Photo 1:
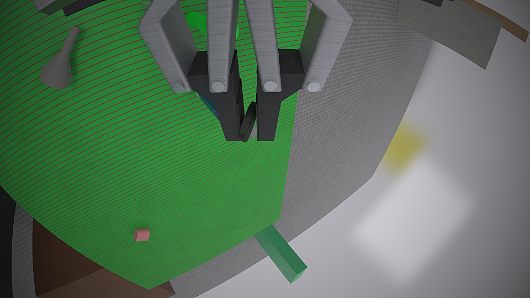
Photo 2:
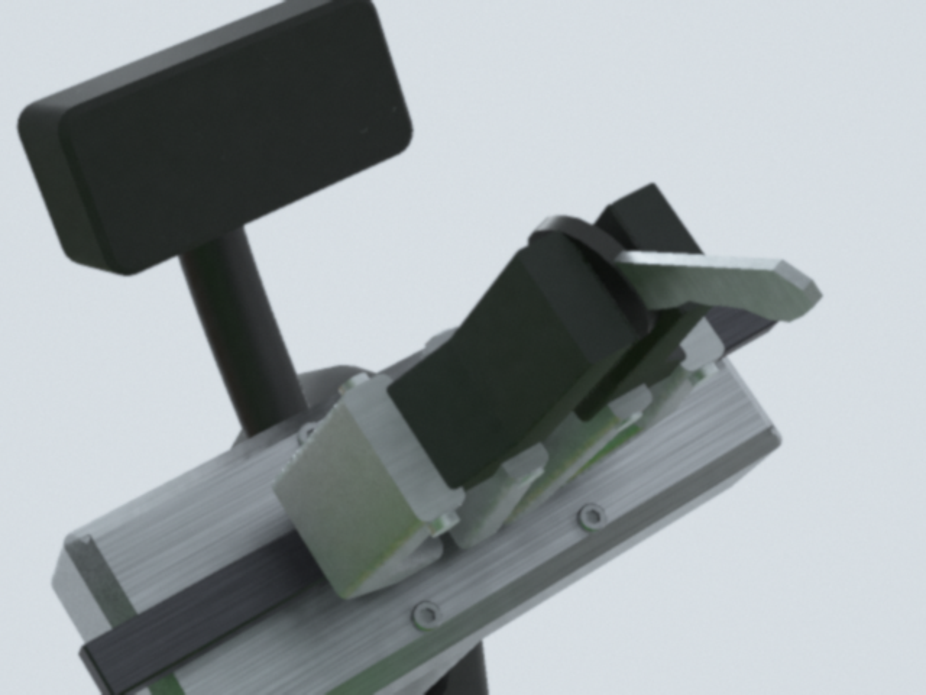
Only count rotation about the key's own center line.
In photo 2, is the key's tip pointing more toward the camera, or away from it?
Toward

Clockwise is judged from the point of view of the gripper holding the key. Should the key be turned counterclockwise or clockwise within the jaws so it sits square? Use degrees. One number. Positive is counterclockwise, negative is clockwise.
18
